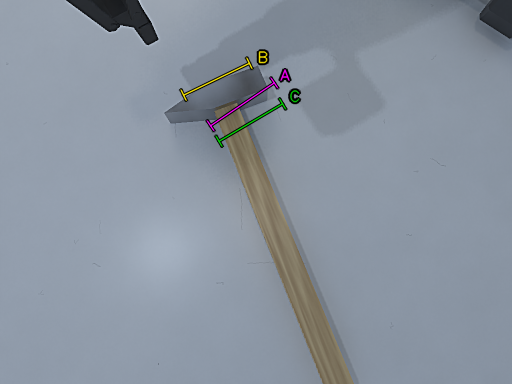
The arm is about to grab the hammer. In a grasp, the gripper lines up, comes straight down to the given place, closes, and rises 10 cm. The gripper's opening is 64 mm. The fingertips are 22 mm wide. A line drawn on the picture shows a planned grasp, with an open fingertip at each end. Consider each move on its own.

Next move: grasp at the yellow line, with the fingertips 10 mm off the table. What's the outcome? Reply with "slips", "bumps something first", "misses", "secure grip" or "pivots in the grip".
bumps something first

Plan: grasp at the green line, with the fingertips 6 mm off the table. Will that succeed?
Yes.
